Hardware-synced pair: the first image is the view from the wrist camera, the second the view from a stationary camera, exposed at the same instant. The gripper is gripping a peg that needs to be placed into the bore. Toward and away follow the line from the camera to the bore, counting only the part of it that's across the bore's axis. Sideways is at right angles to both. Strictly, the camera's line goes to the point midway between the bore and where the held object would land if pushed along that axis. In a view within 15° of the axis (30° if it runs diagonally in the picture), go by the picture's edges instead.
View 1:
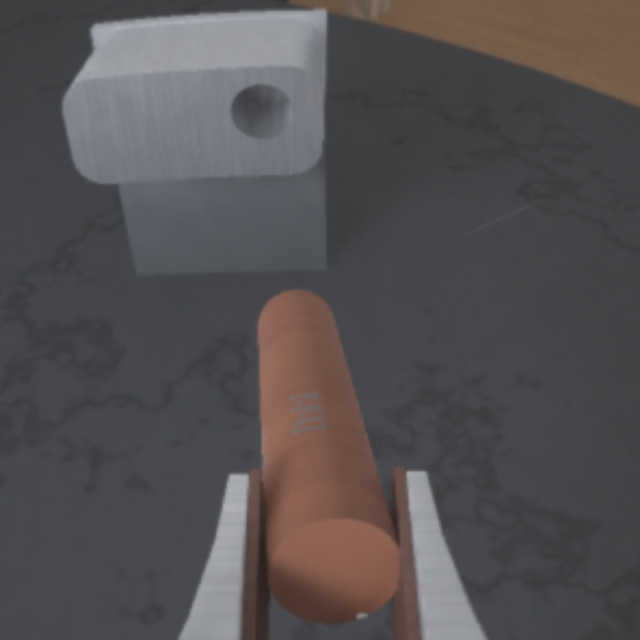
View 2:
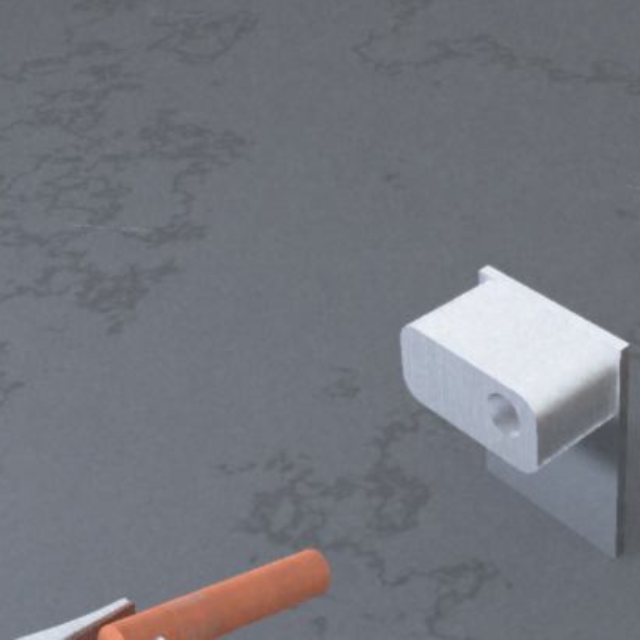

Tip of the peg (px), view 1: (296, 325)
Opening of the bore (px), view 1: (261, 111)
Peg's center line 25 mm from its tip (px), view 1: (305, 387)
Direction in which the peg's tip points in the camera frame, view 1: [-0.14, -0.50, 0.86]
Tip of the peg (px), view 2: (314, 572)
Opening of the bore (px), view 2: (503, 414)
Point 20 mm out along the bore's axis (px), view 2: (459, 443)
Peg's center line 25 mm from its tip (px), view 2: (246, 598)
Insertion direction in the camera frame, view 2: [0.69, -0.35, 0.63]
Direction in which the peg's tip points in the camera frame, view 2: [0.59, -0.04, 0.81]
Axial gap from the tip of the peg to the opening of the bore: 8.69 cm
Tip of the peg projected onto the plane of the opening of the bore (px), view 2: (527, 429)
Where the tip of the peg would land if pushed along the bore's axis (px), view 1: (305, 109)

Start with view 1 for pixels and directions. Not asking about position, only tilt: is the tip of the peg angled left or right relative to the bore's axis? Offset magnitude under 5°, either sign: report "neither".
neither

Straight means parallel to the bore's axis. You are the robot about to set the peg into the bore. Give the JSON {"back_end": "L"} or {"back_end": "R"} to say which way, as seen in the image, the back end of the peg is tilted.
{"back_end": "R"}

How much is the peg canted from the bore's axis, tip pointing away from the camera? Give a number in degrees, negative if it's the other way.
21

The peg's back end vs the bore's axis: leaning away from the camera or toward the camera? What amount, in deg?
Toward, 21°
